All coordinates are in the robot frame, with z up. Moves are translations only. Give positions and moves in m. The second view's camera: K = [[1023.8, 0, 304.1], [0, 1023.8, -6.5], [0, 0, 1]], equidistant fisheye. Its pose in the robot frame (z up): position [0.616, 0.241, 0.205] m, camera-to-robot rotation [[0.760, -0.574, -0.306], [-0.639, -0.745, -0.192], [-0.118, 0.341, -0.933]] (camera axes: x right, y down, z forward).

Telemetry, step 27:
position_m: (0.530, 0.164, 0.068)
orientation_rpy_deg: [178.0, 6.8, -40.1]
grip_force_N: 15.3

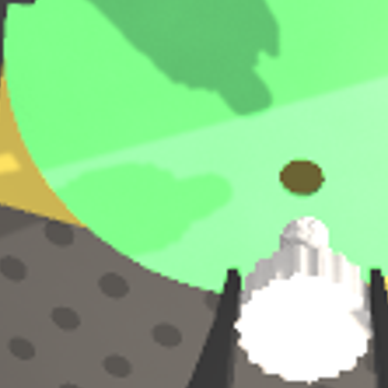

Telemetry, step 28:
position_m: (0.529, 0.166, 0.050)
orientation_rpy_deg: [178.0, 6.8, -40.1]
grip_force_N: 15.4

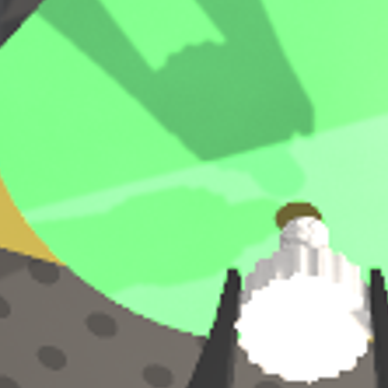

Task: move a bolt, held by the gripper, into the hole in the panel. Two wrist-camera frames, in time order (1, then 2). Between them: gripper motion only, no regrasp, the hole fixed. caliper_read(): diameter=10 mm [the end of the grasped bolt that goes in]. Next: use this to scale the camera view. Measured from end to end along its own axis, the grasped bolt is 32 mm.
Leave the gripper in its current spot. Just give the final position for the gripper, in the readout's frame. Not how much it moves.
(0.529, 0.166, 0.050)
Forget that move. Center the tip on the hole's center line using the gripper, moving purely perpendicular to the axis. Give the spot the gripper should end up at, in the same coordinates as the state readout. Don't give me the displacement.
(0.525, 0.164, 0.050)
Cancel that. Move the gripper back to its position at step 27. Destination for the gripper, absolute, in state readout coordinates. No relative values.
(0.530, 0.164, 0.068)
